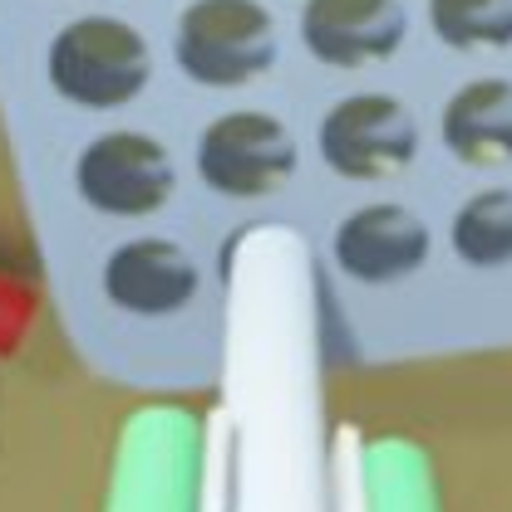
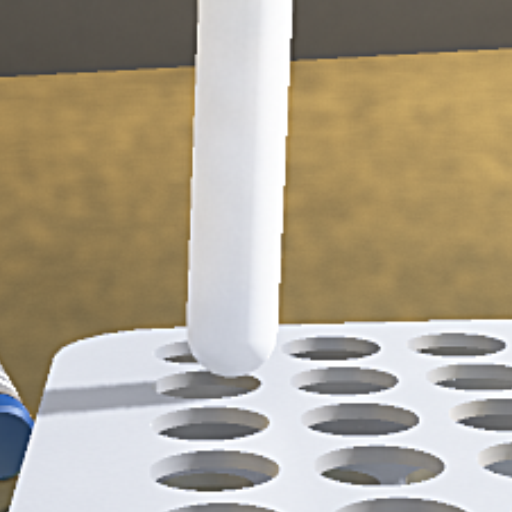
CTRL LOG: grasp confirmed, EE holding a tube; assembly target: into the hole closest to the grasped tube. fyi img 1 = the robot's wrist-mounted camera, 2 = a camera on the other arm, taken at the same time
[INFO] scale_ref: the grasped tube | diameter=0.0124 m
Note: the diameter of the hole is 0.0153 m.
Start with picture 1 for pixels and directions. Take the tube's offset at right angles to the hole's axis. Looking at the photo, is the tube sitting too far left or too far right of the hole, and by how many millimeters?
Too far right, 1 mm

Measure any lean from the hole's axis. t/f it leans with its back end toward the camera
true

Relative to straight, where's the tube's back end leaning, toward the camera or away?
It's leaning toward the camera.

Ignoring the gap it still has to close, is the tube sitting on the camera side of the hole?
Yes
